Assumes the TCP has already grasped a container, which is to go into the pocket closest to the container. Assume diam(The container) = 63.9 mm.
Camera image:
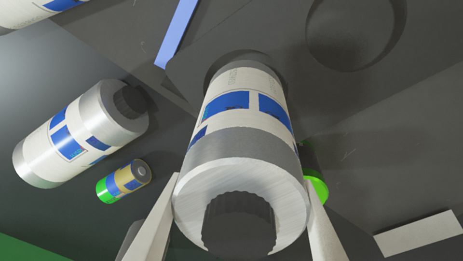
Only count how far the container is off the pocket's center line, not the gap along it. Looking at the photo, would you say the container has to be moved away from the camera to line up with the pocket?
No
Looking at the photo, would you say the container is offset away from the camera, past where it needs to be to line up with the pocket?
Yes
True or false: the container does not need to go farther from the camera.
True
